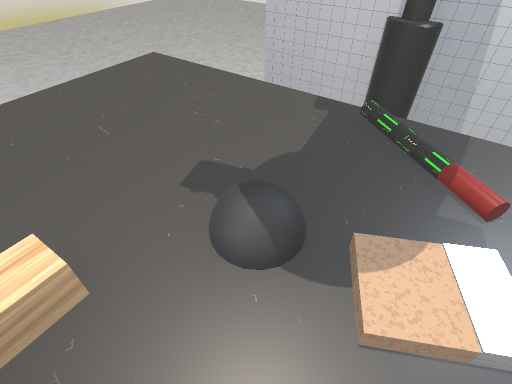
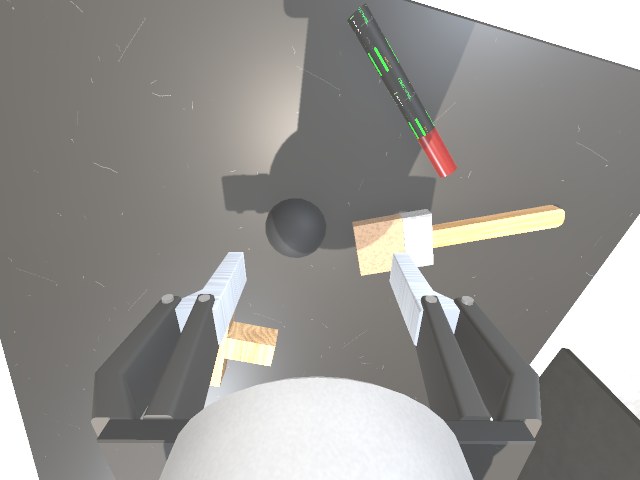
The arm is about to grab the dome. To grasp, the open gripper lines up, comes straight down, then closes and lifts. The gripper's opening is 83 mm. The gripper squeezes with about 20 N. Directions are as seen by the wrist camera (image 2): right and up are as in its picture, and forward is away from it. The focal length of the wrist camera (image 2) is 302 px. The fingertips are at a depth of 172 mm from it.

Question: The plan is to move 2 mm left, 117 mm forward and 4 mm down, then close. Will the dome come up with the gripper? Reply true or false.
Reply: false

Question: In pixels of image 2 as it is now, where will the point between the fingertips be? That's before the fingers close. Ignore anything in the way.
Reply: [317, 260]

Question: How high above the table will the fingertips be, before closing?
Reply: 16 mm
